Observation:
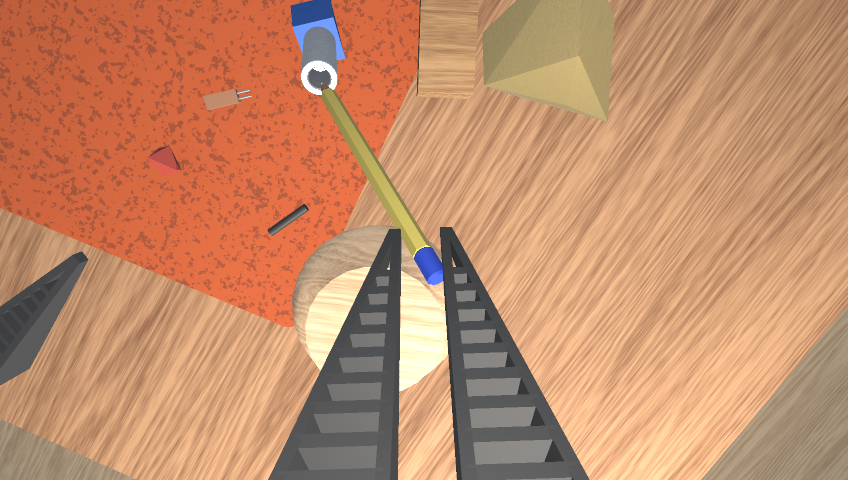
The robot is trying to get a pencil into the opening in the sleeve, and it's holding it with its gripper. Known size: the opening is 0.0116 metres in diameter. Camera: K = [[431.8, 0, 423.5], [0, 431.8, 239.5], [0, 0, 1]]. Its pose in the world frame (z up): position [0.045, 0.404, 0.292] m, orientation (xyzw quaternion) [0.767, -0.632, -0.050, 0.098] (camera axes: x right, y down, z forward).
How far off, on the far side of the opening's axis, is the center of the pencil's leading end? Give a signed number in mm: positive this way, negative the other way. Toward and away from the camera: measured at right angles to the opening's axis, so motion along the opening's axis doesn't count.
-1
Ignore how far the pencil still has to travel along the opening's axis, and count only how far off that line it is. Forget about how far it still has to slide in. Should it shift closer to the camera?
No
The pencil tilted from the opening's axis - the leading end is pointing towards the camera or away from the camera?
towards
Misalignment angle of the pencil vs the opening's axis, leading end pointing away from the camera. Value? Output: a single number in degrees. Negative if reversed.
-5.3
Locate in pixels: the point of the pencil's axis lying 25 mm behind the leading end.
(338, 110)
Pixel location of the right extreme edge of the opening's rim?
(330, 79)
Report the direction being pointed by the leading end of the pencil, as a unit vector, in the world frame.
[0.51, 0.52, -0.69]
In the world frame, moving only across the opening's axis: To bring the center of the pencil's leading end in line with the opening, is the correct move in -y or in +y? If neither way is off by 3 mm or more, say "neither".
neither
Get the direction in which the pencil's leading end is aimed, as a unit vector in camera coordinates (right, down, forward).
[-0.45, -0.73, 0.52]
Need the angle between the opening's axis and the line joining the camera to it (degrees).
24.6
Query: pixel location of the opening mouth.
(319, 78)
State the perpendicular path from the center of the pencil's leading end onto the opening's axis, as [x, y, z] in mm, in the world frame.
[-1.1, 1.0, -0.4]
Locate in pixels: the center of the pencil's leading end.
(321, 83)
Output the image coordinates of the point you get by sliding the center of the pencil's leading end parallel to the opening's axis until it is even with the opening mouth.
(321, 76)
